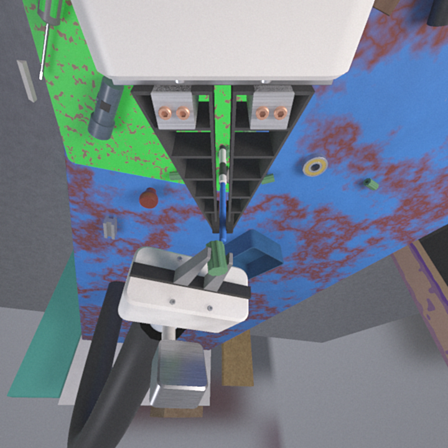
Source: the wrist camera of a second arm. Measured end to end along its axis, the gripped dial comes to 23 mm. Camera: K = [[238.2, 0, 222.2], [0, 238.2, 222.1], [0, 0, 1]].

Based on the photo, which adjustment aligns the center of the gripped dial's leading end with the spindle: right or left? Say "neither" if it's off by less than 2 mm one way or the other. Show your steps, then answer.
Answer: Leading end at [214, 245], spindle at [222, 241]
Gap along the axis ≈ 2.0 mm
Pushed straight on, it lands at [214, 242]
Its miss has a component of 8.0 px left
Scale that way ≈ 1.27 px/mm
Offset = 8.0 / 1.27 = 6.3 mm
Answer: Right

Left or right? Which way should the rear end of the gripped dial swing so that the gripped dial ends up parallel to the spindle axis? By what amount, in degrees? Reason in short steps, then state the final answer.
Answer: Leading end at [214, 245]
20 mm back along its center line: [217, 268]
If it were straight, that would be at [213, 267]
The difference has a component of 3.5 px right
At about 1.36 px/mm, that's 3.5 / 1.36 = 2.6 mm
Its rear end leans asin(2.6 / 20) = 7° that way, so its leading end points left
Answer: 7° left

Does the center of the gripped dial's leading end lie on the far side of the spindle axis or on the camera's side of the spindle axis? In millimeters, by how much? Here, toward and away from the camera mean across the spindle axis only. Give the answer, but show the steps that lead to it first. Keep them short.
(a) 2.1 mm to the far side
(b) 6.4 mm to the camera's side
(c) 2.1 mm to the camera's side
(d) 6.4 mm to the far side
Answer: Leading end at [214, 245], spindle at [222, 241]
Gap along the axis ≈ 2.0 mm
Pushed straight on, it lands at [214, 242]
Its miss has a component of 1.6 px away from the camera
Scale that way ≈ 0.76 px/mm
Offset = 1.6 / 0.76 = 2.1 mm
Answer: a

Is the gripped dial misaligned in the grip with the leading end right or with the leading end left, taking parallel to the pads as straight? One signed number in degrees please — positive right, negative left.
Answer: -8
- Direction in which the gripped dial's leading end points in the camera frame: [-0.13, -0.79, 0.60]
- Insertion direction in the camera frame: [0.00, -0.75, 0.66]
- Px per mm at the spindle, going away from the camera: 0.8
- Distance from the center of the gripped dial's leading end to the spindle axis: 6.6 mm
